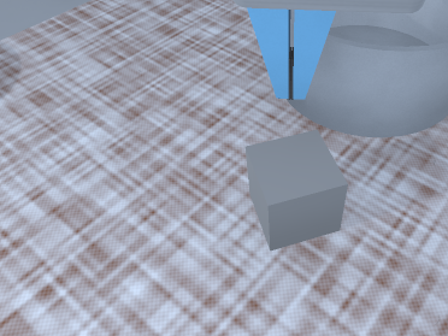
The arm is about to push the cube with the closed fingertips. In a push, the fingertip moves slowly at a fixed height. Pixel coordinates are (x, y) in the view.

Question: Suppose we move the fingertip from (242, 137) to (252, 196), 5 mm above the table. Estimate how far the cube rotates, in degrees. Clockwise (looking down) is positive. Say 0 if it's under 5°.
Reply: -27
